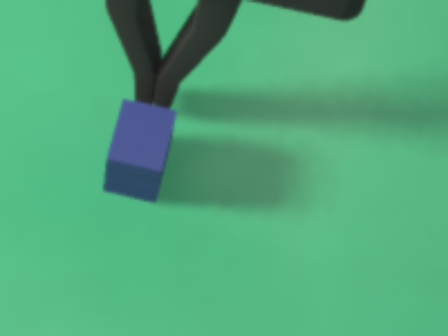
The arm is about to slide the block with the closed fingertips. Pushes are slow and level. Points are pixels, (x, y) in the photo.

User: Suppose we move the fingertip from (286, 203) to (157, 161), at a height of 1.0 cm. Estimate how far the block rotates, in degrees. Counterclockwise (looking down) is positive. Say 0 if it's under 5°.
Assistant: 0
